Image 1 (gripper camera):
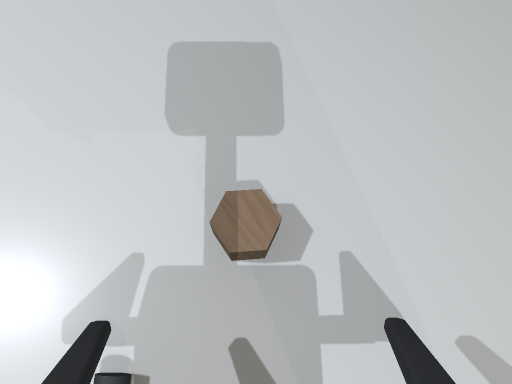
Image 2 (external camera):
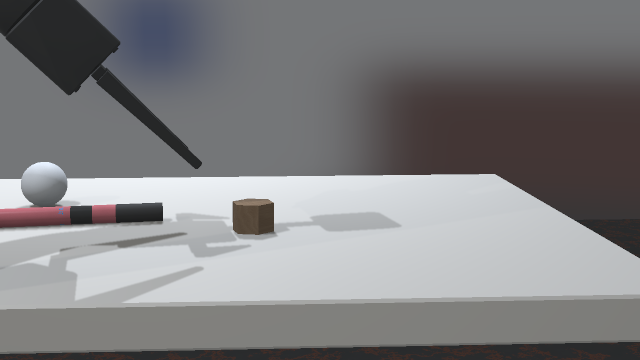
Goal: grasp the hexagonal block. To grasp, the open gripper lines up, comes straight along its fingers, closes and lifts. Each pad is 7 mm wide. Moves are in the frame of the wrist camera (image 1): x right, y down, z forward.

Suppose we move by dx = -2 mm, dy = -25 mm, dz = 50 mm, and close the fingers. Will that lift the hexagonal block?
No

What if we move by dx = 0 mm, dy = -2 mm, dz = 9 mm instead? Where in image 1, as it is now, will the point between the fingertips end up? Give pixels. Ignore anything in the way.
(249, 310)

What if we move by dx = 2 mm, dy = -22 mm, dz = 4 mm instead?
(254, 261)
